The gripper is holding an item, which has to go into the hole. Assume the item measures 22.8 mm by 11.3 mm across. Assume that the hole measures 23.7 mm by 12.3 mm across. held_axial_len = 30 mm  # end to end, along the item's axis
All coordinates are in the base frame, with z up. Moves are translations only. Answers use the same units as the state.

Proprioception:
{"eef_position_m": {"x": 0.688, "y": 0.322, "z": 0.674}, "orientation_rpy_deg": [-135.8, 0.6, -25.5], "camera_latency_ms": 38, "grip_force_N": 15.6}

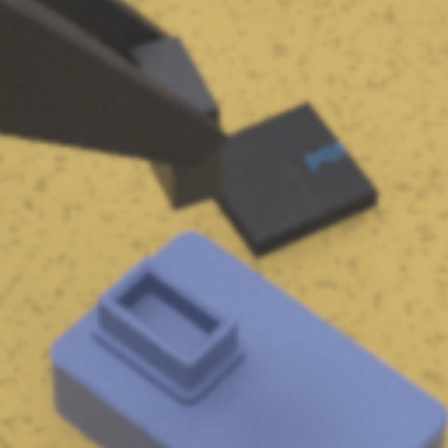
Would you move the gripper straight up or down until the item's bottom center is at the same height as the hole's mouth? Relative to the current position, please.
{"x": 0.000, "y": 0.000, "z": -0.056}
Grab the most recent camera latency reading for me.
38 ms
